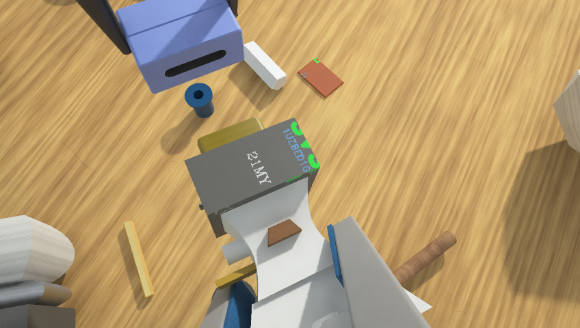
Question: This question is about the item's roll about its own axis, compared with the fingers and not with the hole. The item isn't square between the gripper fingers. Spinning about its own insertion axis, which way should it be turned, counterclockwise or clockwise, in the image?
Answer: counterclockwise
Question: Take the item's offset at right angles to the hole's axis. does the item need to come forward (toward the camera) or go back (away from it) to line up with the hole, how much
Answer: back, 6 mm
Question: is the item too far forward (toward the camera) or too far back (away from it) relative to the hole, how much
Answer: too far forward, 6 mm
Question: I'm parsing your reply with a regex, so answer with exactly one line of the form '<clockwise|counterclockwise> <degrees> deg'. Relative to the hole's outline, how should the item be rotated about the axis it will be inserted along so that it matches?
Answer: counterclockwise 2.9 deg
